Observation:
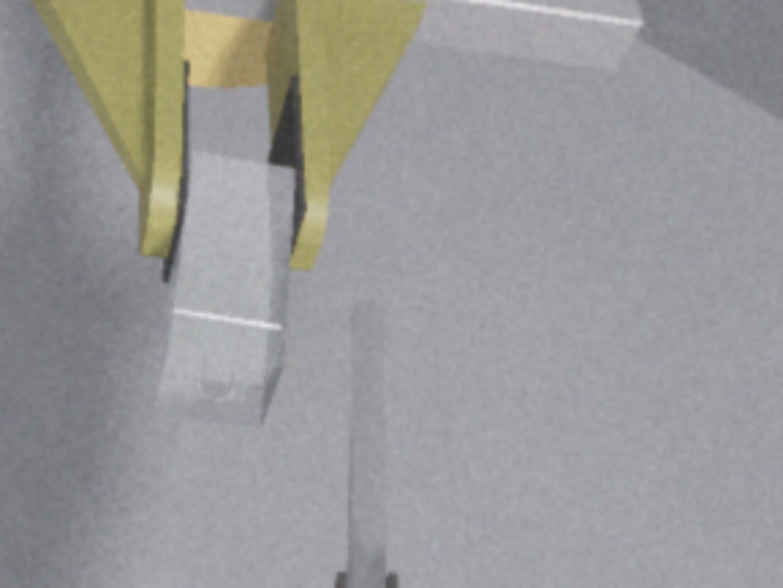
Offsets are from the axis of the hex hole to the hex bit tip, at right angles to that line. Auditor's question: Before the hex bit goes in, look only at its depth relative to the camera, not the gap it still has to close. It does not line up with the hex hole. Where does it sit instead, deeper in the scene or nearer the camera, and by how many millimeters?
Nearer the camera, 20.7 mm

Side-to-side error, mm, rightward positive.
15.1 mm
